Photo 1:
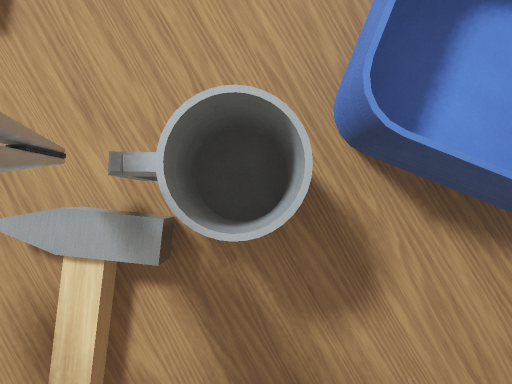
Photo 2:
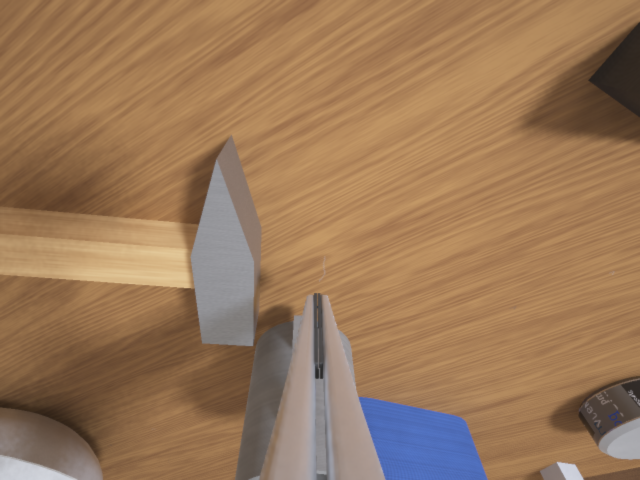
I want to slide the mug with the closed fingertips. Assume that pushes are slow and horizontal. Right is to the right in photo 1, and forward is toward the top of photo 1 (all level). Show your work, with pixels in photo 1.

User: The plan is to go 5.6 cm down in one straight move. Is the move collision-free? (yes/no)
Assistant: Path of the gripper's tip: (57, 156) to (100, 165)
Height above the table: 4.7 cm to -0.9 cm
After 4.9 cm, a finger hits the table at (102, 162).
Answer: no
